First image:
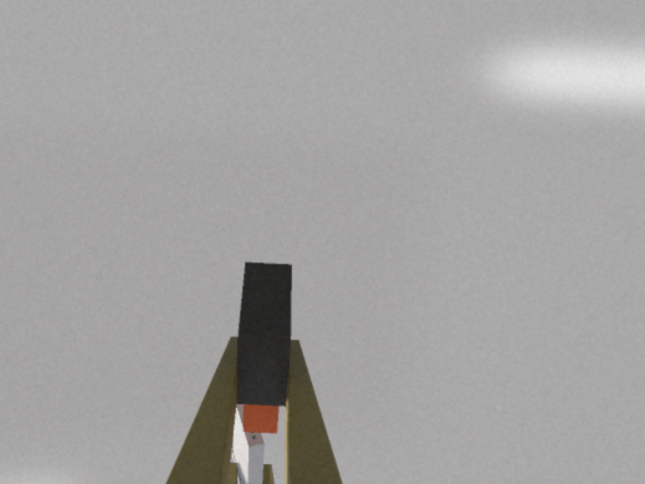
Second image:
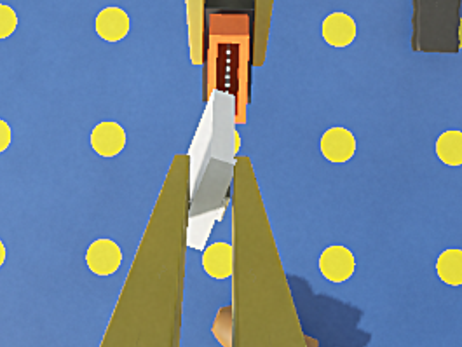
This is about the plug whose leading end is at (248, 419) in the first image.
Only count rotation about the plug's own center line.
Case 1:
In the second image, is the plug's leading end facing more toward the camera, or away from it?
Away
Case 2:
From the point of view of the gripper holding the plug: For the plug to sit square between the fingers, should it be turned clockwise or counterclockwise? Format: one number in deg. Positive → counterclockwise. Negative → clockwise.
18
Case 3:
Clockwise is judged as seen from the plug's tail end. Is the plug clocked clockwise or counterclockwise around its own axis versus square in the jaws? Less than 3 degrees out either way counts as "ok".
Clockwise
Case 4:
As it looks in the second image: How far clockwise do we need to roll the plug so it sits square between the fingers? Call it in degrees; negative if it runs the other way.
-18
